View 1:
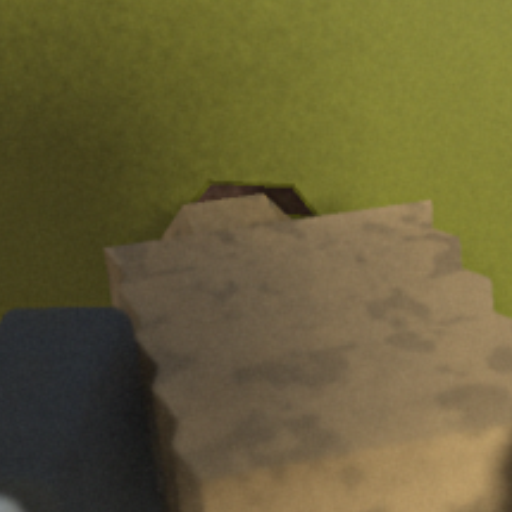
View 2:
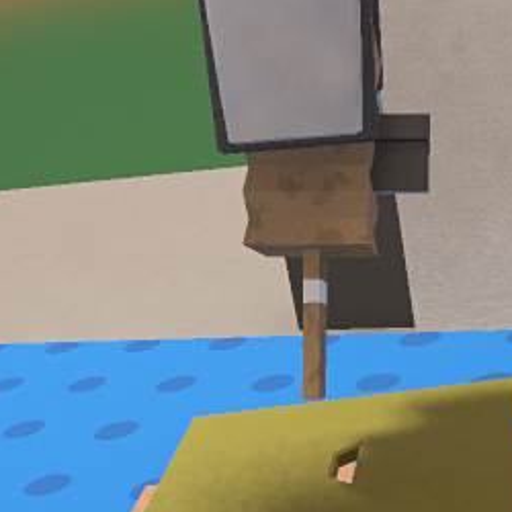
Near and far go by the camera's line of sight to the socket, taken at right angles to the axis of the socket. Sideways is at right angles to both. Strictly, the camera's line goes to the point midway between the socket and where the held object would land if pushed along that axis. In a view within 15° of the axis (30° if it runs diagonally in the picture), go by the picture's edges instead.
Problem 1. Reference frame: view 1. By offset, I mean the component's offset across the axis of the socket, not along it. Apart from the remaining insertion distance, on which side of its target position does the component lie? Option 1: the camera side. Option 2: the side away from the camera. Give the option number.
1
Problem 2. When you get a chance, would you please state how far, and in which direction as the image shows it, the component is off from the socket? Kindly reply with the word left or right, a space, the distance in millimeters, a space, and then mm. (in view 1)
left 1.8 mm
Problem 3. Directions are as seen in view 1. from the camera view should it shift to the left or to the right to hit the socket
to the right
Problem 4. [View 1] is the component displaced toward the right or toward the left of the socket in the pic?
toward the left
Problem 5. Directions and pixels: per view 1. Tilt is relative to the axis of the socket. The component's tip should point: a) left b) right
b
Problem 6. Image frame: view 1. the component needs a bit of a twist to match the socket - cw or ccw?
cw
